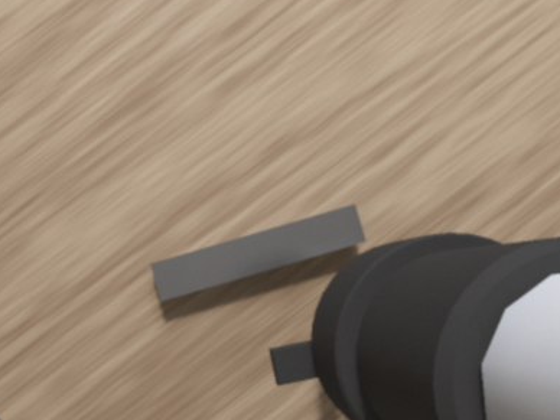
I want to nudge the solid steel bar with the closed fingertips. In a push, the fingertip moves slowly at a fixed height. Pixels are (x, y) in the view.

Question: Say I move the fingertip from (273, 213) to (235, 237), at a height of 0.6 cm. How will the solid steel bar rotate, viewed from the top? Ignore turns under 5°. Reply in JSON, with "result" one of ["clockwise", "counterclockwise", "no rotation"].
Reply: {"result": "no rotation"}
